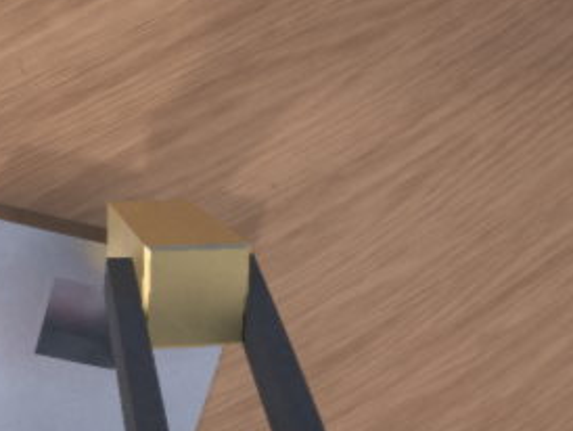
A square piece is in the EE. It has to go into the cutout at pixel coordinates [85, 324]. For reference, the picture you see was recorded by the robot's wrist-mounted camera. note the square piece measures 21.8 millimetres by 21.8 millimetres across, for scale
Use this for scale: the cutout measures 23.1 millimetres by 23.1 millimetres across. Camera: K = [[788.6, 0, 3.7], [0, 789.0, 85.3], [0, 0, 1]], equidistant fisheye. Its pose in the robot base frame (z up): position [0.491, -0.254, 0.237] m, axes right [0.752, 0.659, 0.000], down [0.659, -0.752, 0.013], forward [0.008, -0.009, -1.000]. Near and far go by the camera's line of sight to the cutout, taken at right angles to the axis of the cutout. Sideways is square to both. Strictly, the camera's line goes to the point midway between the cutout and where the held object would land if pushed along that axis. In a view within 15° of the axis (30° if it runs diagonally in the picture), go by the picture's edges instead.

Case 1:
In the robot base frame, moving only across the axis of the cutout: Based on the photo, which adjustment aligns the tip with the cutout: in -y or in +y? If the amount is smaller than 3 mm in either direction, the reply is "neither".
-y
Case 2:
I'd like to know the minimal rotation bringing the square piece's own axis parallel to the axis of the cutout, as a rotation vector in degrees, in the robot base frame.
[0, 0, 0]
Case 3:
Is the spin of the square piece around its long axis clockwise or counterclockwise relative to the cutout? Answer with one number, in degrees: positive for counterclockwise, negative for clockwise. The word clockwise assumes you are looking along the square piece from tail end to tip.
14
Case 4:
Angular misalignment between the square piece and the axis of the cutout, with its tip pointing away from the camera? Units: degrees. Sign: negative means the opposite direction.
0
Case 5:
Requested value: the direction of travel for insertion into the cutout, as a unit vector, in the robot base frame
[0.00, 0.00, -1.00]
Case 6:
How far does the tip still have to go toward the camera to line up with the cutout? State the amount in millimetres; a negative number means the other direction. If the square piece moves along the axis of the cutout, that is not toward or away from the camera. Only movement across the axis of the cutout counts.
-13.5
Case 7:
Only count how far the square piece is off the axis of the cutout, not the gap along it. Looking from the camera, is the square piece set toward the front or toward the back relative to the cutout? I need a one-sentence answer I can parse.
It is set toward the front.
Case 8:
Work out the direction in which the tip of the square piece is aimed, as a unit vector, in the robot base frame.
[0.00, 0.00, -1.00]
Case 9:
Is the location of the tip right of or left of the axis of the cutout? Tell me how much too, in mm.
right, 25.7 mm
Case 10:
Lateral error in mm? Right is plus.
25.7 mm
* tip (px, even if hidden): (146, 239)
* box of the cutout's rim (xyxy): [34, 276, 136, 370]
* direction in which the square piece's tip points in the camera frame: [0.00, -0.01, 1.00]
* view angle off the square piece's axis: 16°
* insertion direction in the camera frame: [0.00, -0.01, 1.00]
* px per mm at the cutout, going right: 3.6
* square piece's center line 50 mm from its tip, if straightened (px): (188, 288)
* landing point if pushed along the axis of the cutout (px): (145, 238)
